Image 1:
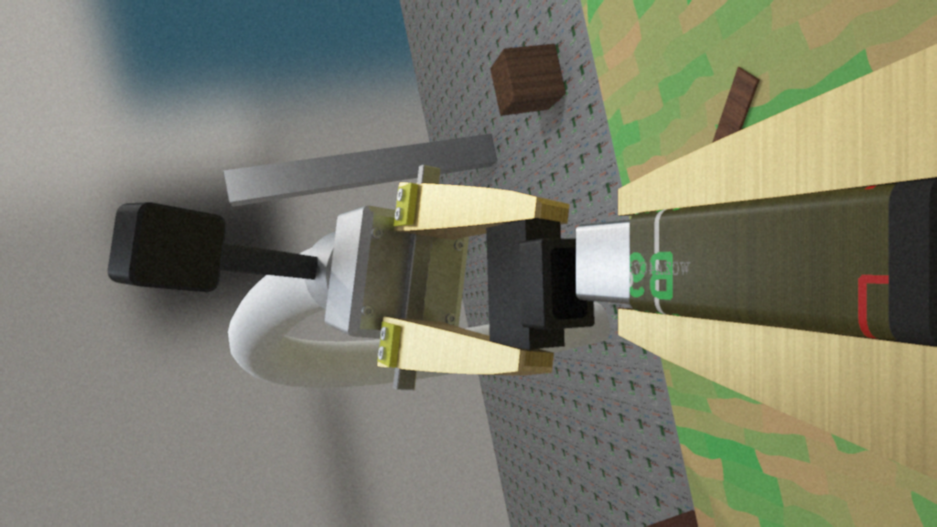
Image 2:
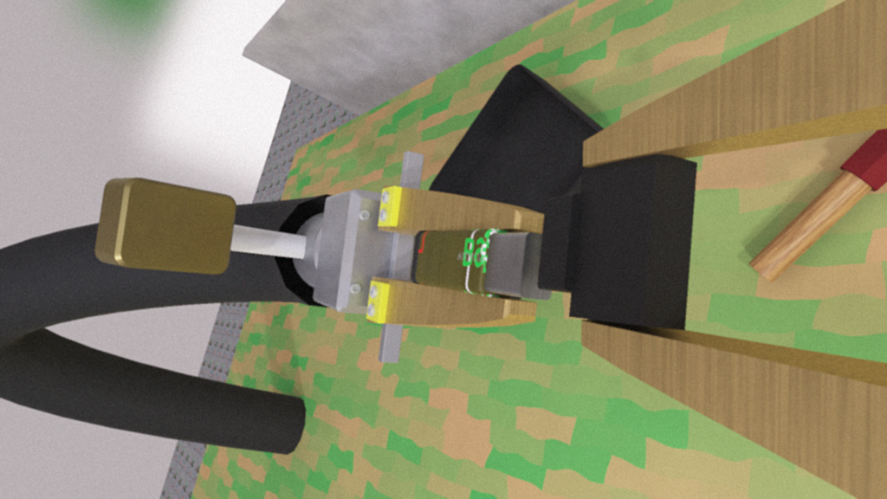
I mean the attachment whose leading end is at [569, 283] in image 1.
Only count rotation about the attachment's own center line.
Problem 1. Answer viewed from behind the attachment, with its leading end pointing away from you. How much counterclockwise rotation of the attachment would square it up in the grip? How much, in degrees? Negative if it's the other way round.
8
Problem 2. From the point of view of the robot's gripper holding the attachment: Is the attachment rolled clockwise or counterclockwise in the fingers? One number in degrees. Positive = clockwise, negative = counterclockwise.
8
